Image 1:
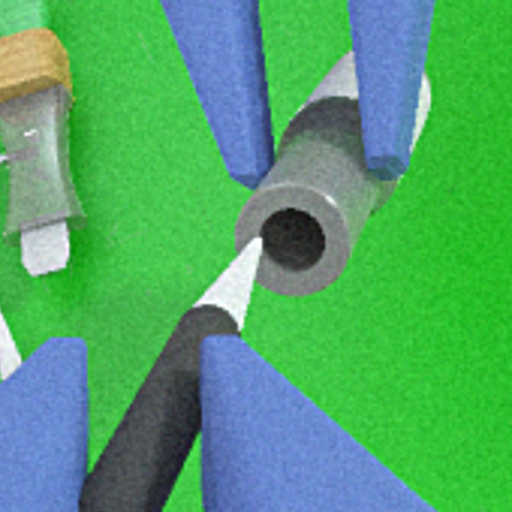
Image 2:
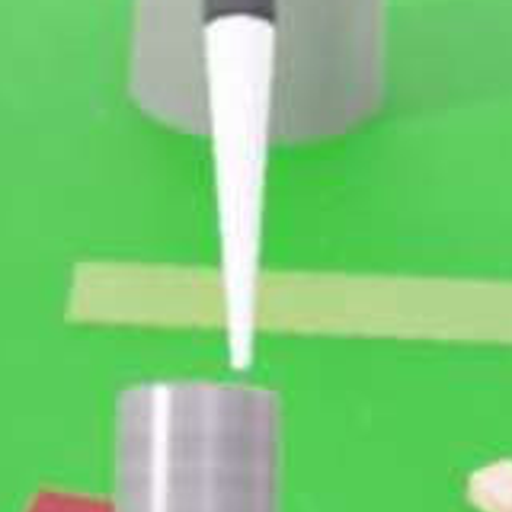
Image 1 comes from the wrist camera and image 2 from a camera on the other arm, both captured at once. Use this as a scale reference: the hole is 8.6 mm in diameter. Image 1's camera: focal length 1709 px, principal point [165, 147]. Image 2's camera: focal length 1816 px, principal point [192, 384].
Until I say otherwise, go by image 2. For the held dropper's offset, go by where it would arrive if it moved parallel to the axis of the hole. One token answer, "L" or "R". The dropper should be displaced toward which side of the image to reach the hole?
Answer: L

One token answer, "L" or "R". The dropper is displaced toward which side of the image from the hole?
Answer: R

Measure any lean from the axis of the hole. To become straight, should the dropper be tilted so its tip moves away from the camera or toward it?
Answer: It should be tilted so its tip moves away from the camera.

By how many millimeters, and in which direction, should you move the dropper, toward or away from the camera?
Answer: 0.9 mm away from the camera

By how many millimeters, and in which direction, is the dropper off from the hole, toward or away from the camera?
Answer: 0.9 mm toward the camera
